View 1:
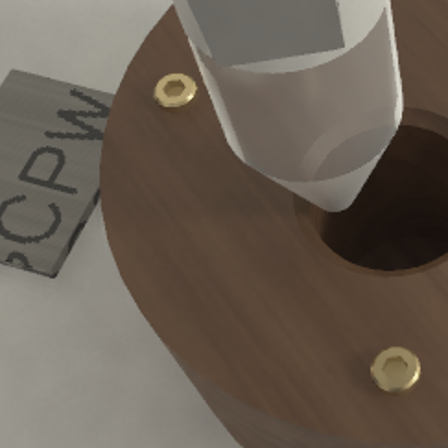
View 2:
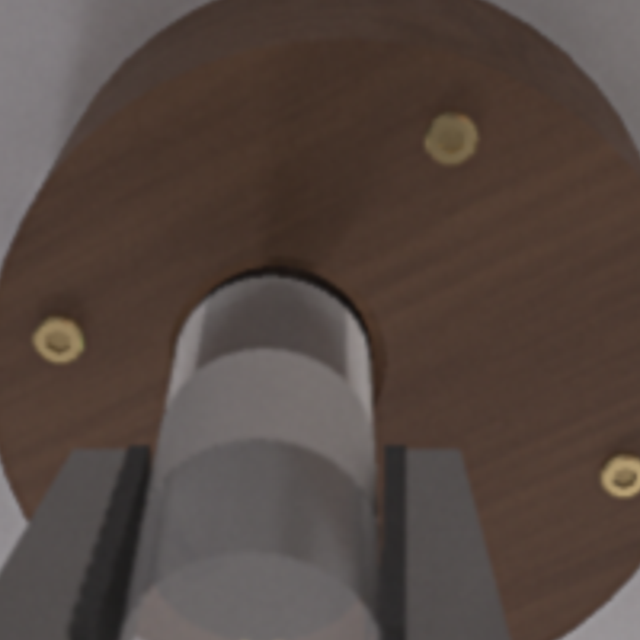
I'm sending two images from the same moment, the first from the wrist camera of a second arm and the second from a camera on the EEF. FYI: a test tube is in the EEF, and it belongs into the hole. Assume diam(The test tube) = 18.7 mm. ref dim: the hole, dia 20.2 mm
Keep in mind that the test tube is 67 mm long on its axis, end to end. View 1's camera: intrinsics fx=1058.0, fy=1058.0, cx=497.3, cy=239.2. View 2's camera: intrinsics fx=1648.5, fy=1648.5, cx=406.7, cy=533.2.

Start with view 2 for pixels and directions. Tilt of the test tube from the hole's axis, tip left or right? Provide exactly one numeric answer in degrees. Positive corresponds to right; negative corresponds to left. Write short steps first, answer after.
Tip at [277, 301]
50 mm back along its center line: [260, 542]
If it were straight, that would be at [242, 538]
The difference has a component of 18.3 px right
At about 12.7 px/mm, that's 18.3 / 12.7 = 1.4 mm
Its rear end leans asin(1.4 / 50) = 2° that way, so its tip points left
=> -2
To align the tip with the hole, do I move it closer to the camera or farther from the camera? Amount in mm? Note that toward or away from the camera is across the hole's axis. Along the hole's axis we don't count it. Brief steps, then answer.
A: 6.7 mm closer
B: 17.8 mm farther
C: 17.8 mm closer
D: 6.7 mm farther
View 2: tip at [277, 301], hole at [278, 359]
View 1: tip at [335, 195], hole at [393, 188]
Let g be the gap along the axis, d the offset away from view 2's camera, and s the offset to the right in view 2
s ≈ -0.9 mm
In view 2 it looks -6.0 mm out along the axis: 0.41 g + 0.91 d + 0.01 s = -6.0
In view 1 it looks 0.4 mm out along the axis: 0.53 g - 0.15 d + 0.83 s = 0.4
Solving: g = 0.3 mm, d = -6.7 mm
=> D
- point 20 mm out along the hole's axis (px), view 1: [374, 84]
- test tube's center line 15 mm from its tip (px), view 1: [315, 117]
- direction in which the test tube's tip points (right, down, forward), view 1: [0.01, 0.51, 0.86]
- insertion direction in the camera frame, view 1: [0.01, 0.48, 0.88]
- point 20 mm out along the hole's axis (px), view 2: [266, 443]
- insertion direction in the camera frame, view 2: [-0.01, -0.50, 0.87]
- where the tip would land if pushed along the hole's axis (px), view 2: [277, 300]
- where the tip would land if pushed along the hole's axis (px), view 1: [335, 195]
